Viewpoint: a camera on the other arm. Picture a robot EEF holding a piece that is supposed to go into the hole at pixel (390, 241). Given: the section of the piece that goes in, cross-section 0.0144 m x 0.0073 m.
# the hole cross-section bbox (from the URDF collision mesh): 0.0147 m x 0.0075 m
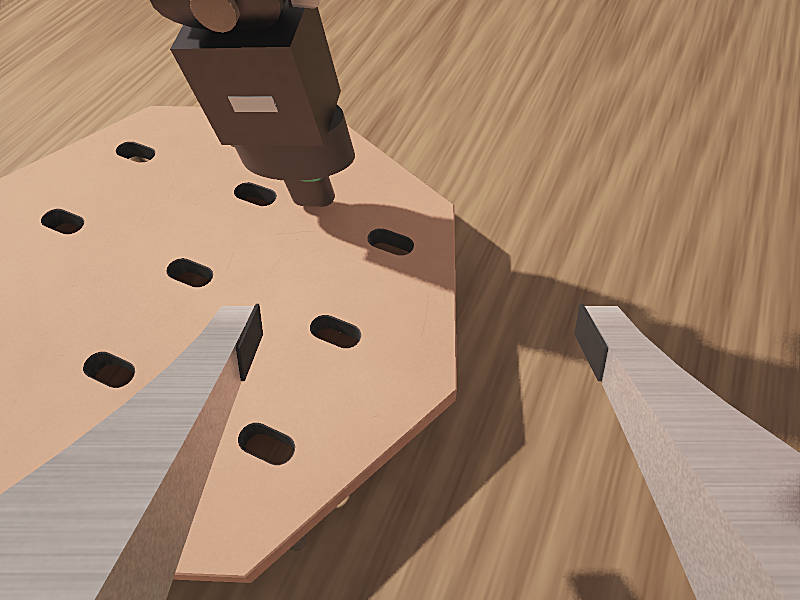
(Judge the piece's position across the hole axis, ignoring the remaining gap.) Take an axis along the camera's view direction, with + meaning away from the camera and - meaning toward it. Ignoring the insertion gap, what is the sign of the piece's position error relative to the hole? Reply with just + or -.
+
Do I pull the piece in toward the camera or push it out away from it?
Pull it in toward the camera, 18.6 mm.
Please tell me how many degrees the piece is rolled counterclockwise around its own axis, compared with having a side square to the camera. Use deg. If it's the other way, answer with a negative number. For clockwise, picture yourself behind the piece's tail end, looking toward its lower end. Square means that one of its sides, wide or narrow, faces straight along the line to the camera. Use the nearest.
-30
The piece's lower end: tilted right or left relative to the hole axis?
Right
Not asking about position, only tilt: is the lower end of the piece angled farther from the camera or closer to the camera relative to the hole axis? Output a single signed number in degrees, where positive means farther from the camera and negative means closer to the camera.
3
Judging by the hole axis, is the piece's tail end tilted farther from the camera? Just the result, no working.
No
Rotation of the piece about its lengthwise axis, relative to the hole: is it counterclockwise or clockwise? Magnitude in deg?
15° counterclockwise
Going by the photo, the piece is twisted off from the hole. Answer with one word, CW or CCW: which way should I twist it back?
CW
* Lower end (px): (314, 198)
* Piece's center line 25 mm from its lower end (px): (291, 141)
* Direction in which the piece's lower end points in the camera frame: [0.14, 0.51, 0.85]
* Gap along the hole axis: 3.5 mm
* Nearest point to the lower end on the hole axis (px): (390, 234)
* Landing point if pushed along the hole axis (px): (315, 205)
